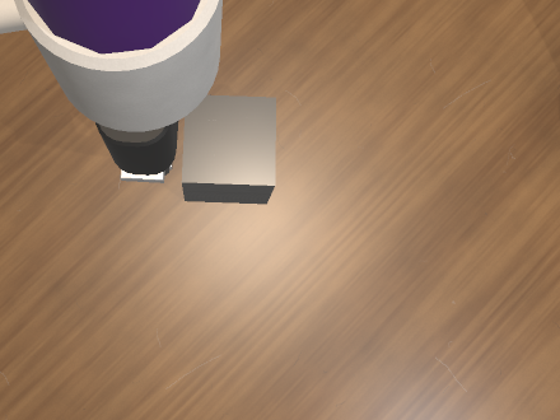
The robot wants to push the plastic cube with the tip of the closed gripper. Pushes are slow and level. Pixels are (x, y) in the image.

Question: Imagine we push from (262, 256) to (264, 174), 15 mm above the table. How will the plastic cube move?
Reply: It slides, and turns counterclockwise by about 35° (seen from above).
